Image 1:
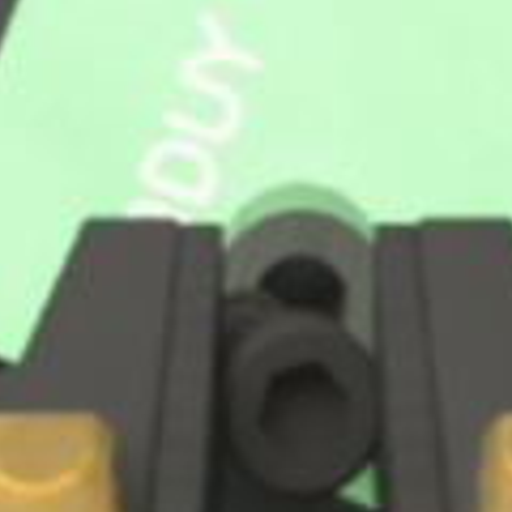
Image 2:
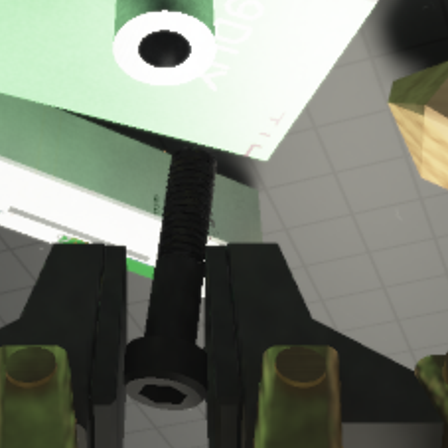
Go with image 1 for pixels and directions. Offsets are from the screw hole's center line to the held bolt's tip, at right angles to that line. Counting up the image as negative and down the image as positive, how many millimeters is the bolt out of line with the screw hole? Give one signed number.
-2 mm
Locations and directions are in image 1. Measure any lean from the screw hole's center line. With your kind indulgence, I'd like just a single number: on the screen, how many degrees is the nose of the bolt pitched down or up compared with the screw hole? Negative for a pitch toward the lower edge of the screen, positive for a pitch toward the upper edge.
-5.6°
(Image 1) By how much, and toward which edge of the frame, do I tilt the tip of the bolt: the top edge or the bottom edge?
5.6° toward the top edge
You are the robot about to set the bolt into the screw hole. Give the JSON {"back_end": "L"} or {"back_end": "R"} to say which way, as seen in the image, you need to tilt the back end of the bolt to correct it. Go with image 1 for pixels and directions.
{"back_end": "L"}
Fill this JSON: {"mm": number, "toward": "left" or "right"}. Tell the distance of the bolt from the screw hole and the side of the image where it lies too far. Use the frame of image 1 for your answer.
{"mm": 4, "toward": "left"}
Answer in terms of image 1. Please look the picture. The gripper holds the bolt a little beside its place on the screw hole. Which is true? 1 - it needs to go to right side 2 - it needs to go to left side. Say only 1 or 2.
1
